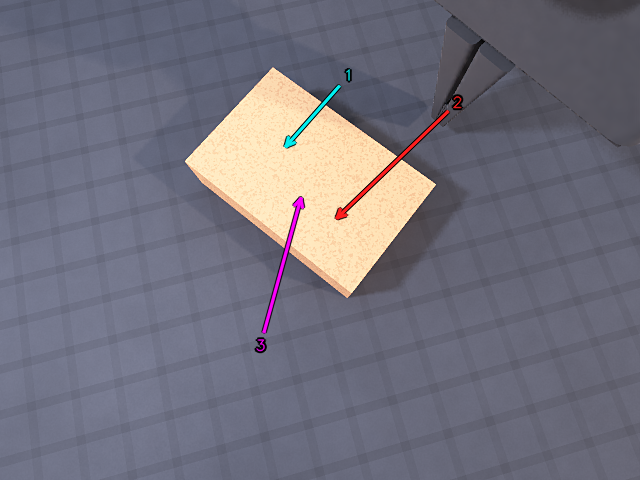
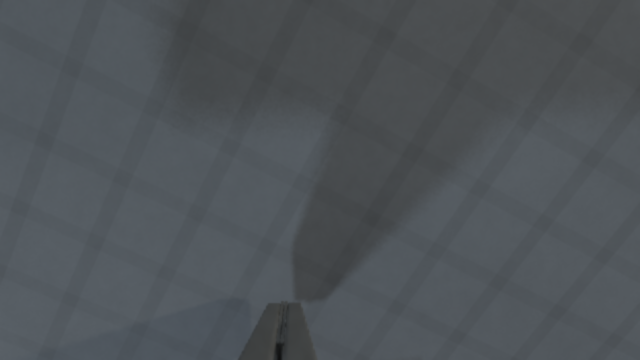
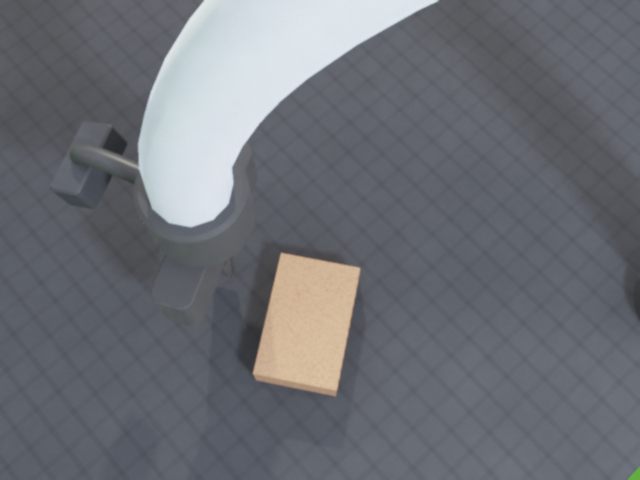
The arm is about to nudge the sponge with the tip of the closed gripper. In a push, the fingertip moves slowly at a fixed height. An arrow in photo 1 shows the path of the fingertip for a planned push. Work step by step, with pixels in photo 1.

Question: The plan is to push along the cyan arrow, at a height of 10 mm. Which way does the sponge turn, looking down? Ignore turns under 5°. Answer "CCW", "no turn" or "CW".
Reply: Center of mass: (310, 183)
Path: (338, 86) to (286, 145)
Looking along the push, its line passes 24 mm right of the center of mass.
Pushing on the right turns it counterclockwise.
Answer: CCW
